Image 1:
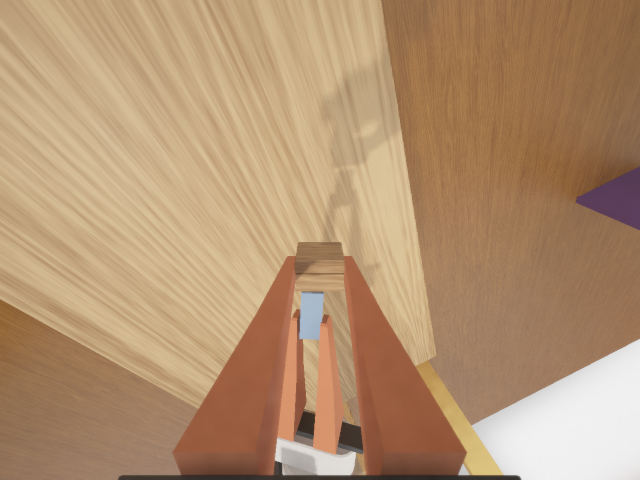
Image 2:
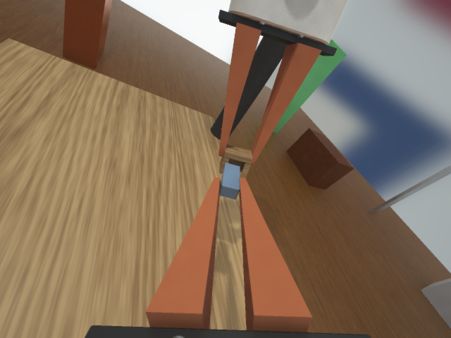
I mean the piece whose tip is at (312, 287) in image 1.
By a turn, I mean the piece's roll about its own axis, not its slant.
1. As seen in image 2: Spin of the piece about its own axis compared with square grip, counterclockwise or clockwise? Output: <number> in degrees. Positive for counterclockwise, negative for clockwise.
-15
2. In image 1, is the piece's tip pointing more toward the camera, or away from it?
Toward
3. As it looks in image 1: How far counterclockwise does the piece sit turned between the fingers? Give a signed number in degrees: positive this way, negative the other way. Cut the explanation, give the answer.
15
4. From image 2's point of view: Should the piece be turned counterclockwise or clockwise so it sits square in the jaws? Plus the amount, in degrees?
15 degrees counterclockwise
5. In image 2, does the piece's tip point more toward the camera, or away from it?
Away
